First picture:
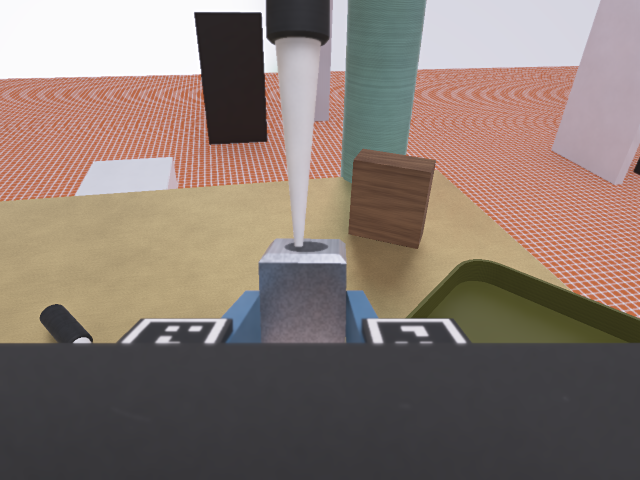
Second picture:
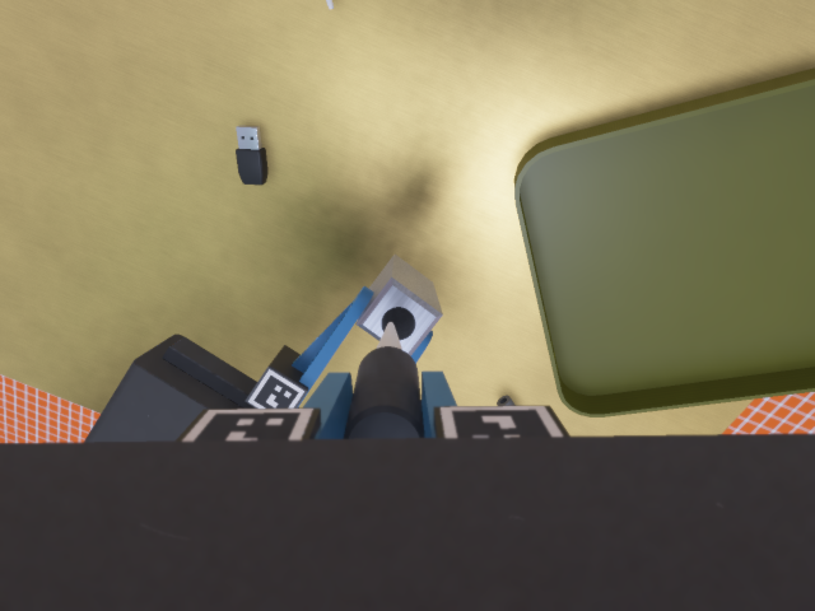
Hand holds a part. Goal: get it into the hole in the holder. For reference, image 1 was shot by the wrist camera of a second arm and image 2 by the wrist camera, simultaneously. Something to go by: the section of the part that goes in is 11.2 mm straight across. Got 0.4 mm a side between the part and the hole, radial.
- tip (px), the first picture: (298, 245)
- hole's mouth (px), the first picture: (306, 246)
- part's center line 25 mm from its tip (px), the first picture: (298, 151)
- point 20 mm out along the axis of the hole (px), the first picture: (305, 173)
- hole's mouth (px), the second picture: (398, 323)
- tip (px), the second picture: (390, 325)
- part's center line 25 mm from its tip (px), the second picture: (389, 345)
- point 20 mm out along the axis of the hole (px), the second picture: (397, 339)
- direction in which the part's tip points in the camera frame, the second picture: [-0.02, -0.21, 0.98]
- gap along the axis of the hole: 0.1 cm
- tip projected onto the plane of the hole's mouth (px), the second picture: (390, 324)
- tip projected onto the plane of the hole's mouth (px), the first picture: (298, 248)
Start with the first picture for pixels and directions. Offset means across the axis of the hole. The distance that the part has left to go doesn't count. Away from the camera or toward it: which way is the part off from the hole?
toward
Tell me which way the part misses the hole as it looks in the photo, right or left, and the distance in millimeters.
Left, 2 millimeters
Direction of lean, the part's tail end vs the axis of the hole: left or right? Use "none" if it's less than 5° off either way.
none
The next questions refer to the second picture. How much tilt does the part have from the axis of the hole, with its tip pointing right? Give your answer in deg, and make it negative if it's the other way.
-1
